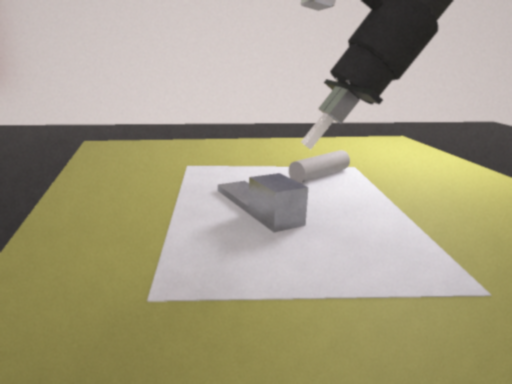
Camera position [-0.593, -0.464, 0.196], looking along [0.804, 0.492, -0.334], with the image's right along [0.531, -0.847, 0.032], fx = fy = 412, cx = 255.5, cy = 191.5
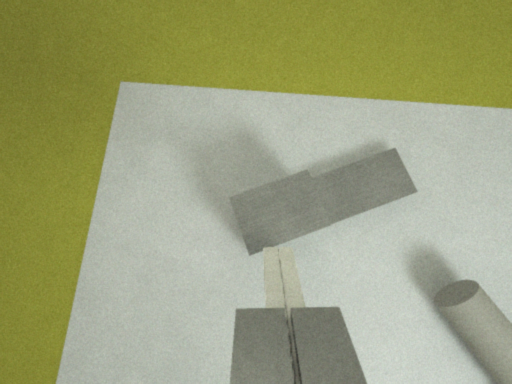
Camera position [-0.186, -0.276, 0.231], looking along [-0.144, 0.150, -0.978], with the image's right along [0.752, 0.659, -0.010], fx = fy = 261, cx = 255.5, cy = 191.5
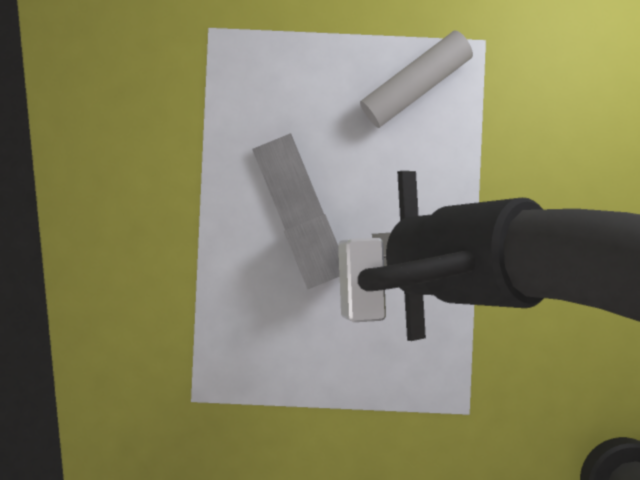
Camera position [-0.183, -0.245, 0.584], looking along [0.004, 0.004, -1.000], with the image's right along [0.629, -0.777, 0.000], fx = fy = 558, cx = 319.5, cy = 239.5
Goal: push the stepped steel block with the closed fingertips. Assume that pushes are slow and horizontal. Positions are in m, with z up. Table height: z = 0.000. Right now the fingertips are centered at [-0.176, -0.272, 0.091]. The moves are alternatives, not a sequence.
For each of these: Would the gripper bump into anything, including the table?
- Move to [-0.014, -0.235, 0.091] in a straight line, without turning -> No
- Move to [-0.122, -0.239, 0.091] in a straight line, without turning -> No
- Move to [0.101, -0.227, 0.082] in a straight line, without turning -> No
